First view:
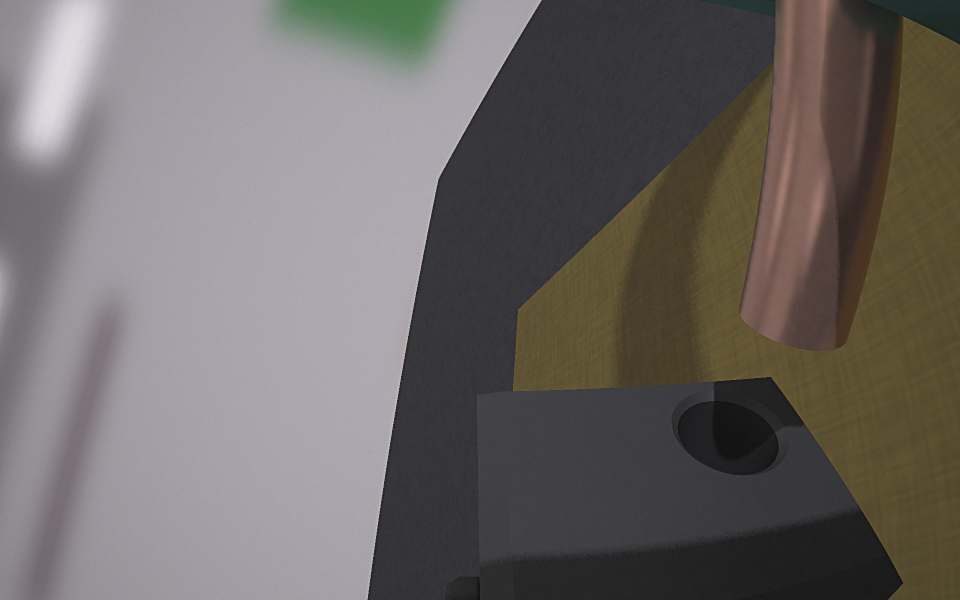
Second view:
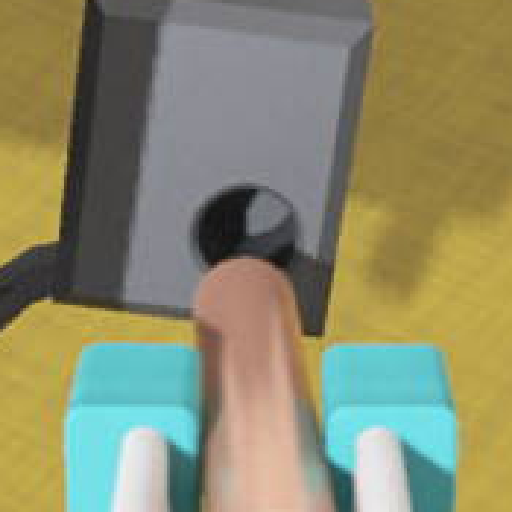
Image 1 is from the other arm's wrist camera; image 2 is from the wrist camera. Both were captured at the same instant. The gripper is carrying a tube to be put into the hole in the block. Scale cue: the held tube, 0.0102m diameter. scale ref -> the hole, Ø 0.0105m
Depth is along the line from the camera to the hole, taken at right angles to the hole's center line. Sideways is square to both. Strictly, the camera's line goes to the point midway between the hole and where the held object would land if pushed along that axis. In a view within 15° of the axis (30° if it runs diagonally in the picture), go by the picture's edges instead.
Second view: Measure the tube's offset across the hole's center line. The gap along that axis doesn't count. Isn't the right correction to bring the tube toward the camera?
Yes
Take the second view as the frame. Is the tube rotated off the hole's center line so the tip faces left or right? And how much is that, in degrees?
3 deg left
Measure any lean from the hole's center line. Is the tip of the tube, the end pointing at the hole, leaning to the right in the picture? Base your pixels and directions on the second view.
No
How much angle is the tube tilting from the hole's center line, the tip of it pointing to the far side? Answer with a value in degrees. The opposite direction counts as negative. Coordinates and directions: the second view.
-1
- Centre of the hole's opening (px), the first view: (731, 429)
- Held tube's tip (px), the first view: (793, 320)
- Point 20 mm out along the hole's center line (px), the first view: (790, 228)
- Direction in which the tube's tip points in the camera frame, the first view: [0.01, 0.90, 0.43]
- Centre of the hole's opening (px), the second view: (246, 238)
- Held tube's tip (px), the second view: (244, 306)
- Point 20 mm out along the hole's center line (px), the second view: (245, 306)
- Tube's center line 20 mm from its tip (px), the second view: (253, 387)
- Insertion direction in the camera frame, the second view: [0.02, -0.34, 0.94]
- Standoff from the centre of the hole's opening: 11.7 mm
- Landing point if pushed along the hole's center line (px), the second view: (245, 266)
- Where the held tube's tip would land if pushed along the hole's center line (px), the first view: (757, 424)
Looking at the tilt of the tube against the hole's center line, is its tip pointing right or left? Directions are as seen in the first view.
Right
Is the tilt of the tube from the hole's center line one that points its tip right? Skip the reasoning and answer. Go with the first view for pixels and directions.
Yes
